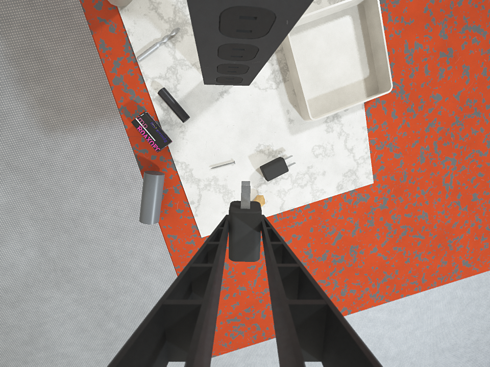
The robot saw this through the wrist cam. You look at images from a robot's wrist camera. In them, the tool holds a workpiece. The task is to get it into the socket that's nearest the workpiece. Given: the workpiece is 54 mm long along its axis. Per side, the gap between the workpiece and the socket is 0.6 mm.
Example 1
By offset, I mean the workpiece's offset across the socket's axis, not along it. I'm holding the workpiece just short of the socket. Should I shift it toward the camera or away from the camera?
I should shift it away from the camera.

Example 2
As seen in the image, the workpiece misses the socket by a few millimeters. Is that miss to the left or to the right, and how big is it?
To the right, 5.2 mm

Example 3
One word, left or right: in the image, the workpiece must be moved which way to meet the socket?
left
